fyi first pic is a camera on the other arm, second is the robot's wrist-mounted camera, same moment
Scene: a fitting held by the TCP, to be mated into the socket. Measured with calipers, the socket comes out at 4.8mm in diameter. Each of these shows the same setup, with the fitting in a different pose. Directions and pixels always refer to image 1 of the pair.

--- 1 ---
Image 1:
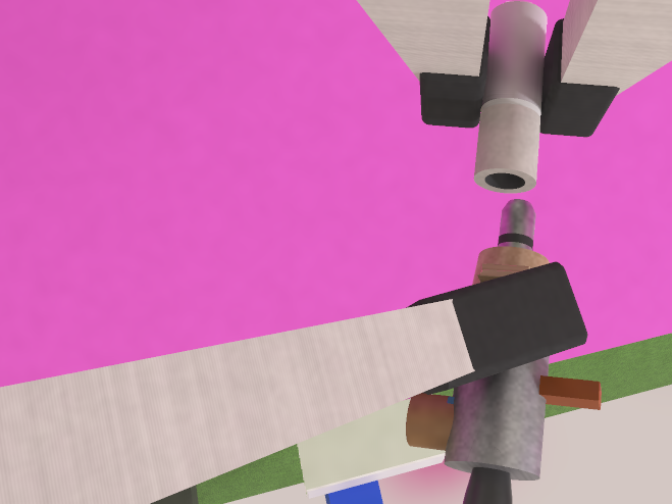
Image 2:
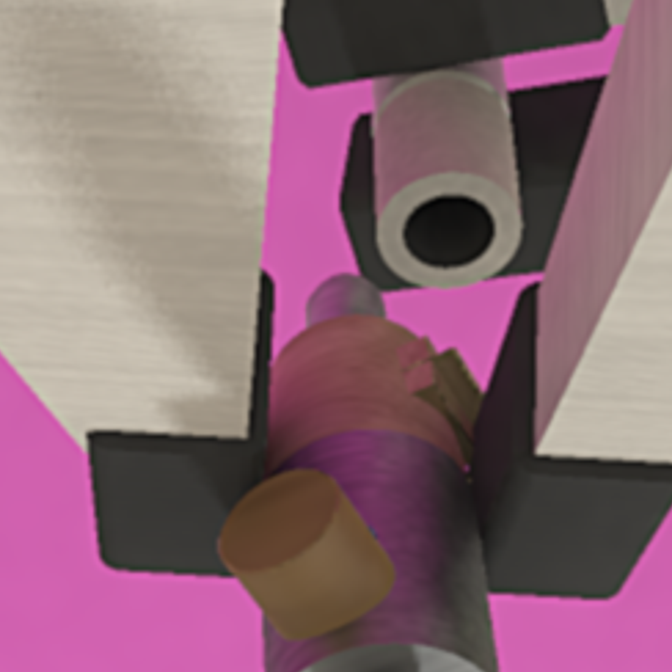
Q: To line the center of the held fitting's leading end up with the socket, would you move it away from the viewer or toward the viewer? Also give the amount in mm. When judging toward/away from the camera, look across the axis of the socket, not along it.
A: 6.3 mm toward
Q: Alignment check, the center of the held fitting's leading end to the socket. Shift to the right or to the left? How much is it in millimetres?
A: 2.0 mm left
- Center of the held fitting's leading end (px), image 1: (519, 204)
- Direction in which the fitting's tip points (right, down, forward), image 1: [0.15, -0.87, 0.47]

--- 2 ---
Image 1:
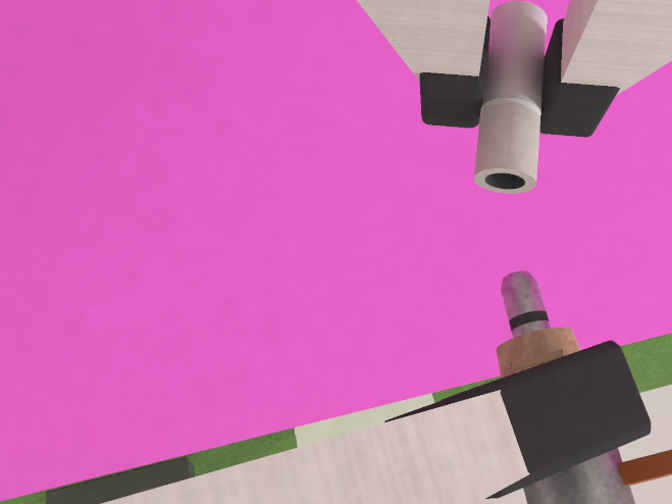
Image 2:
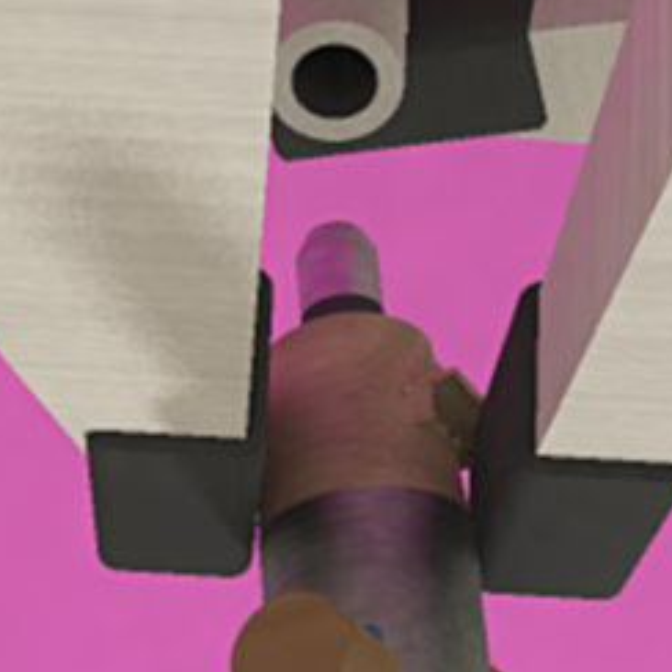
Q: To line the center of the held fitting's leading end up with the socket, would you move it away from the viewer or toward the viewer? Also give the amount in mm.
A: 0.2 mm toward
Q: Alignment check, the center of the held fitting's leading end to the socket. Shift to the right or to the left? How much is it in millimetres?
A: 2.1 mm left
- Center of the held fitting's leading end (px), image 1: (515, 275)
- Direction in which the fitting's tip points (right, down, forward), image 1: [-0.21, -0.86, 0.46]

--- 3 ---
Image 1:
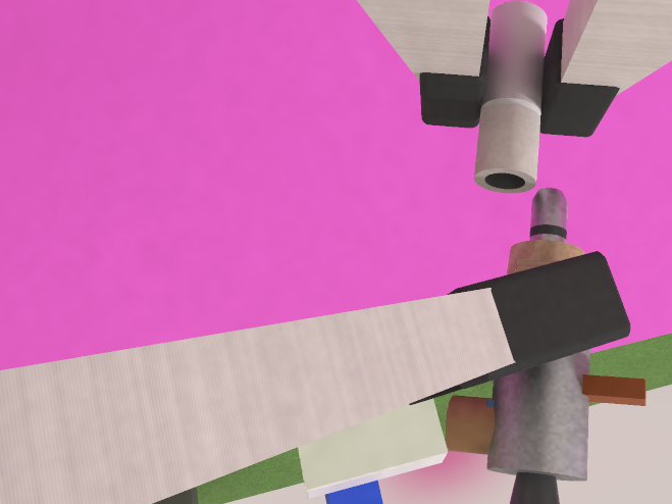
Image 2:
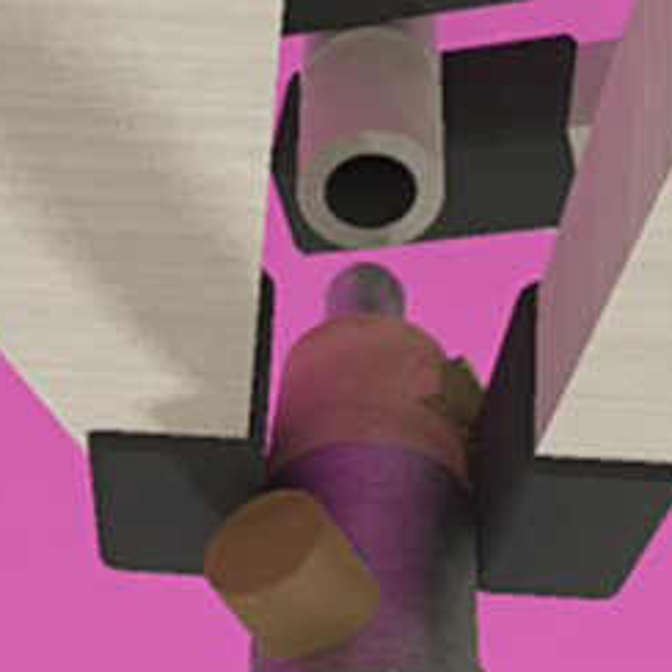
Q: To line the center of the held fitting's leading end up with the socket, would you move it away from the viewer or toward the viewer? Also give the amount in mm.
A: 2.0 mm toward
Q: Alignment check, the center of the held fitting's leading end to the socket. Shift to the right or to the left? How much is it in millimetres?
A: 5.4 mm left
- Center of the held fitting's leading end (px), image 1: (550, 192)
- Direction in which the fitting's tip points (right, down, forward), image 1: [0.11, -0.90, 0.42]

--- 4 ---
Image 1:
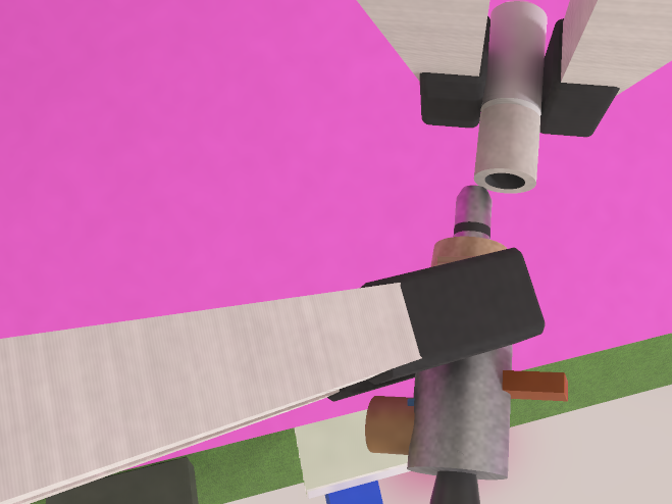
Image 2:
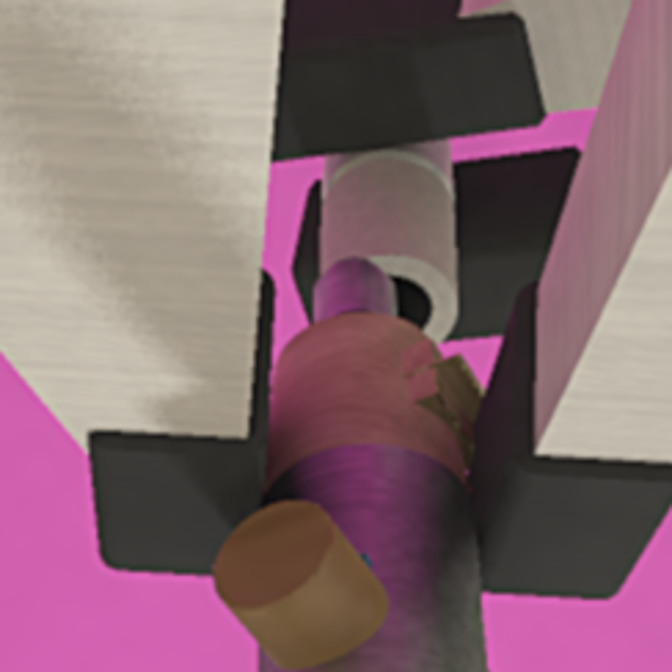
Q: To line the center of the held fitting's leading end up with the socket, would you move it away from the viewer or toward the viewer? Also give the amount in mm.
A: 0.9 mm toward
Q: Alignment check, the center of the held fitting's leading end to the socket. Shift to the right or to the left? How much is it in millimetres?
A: 3.5 mm right
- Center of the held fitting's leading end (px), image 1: (474, 190)
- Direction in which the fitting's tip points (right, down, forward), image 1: [0.09, -0.89, 0.45]
